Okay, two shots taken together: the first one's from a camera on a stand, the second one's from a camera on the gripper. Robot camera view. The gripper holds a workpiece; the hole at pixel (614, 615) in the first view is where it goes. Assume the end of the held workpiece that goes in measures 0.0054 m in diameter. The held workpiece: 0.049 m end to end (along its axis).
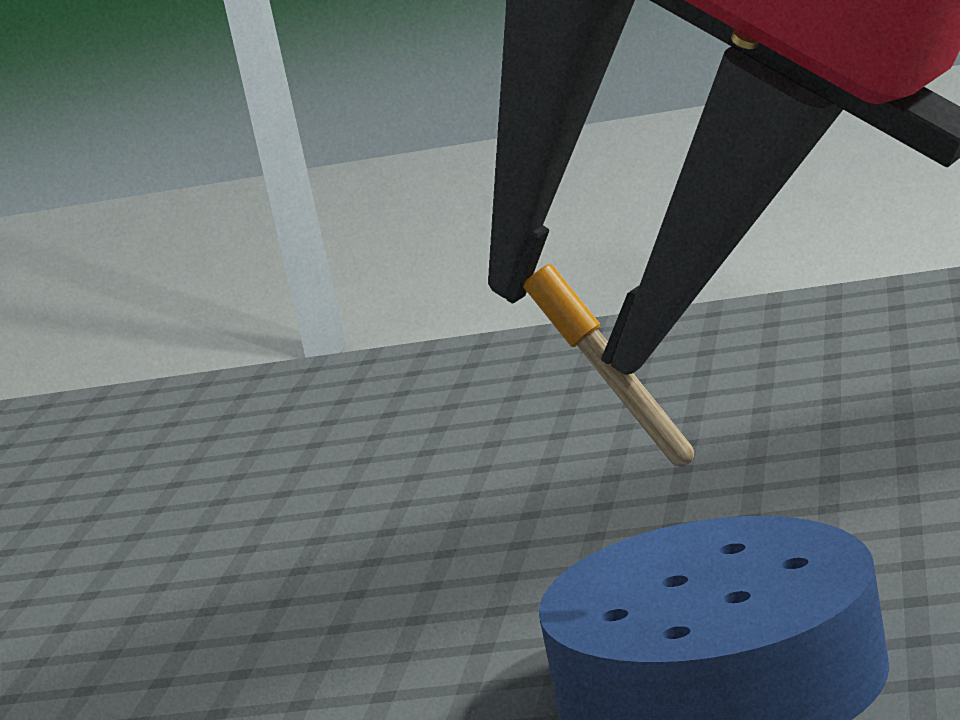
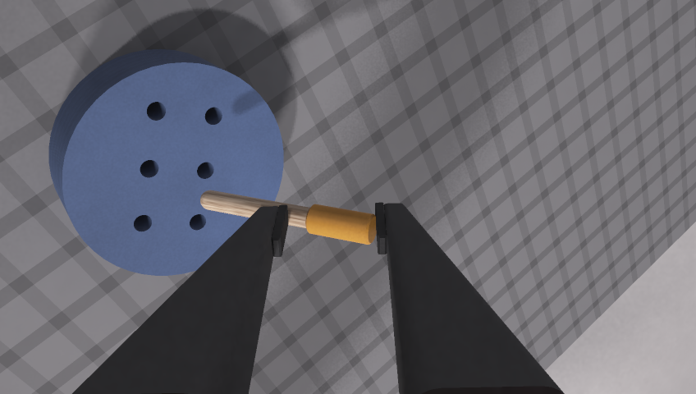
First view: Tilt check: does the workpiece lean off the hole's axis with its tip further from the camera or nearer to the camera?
nearer
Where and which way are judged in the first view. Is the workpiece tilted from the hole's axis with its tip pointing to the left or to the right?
right
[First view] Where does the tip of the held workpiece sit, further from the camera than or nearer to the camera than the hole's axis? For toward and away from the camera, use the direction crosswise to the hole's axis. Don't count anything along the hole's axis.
further
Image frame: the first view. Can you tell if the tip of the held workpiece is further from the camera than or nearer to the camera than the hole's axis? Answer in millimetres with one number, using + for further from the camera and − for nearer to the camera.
1.5
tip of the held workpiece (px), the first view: (688, 463)
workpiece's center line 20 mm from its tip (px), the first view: (626, 386)
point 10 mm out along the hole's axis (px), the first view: (606, 570)
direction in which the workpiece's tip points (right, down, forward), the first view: [0.62, 0.78, -0.09]
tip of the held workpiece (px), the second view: (202, 198)
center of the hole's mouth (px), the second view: (213, 116)
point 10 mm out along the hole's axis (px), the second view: (226, 124)
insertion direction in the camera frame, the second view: [-0.54, -0.35, 0.76]
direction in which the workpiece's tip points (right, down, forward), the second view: [-0.92, -0.15, 0.36]
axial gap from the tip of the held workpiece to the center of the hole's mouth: 29.2 mm
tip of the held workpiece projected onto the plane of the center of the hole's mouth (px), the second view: (168, 164)
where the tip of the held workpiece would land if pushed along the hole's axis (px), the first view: (712, 595)
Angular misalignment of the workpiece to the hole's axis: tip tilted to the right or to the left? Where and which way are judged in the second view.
left
